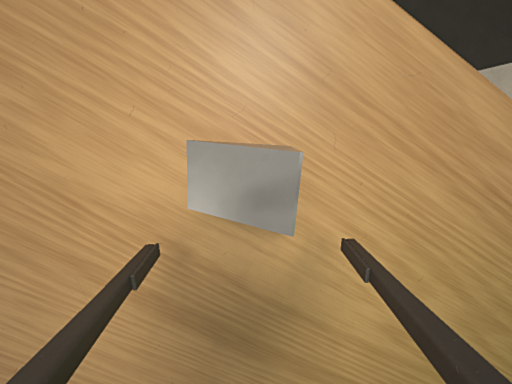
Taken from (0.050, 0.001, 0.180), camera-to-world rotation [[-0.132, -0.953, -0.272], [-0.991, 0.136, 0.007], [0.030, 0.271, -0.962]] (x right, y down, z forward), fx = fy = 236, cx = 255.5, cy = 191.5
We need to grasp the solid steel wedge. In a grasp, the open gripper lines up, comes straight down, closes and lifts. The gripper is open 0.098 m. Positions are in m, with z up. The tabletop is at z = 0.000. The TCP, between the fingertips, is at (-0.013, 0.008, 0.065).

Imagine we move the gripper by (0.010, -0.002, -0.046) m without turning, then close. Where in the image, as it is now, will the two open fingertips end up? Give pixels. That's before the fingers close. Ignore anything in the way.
(182, 203) and (319, 200)

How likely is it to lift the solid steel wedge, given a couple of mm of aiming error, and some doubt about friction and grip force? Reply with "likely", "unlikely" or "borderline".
unlikely

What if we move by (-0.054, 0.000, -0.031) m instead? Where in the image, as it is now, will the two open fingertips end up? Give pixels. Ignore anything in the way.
(193, 293) and (327, 288)

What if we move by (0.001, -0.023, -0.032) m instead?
(210, 219) and (356, 215)

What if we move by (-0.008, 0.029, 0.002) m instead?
(107, 271) and (289, 265)

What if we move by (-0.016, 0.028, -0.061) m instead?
(157, 232) and (278, 229)
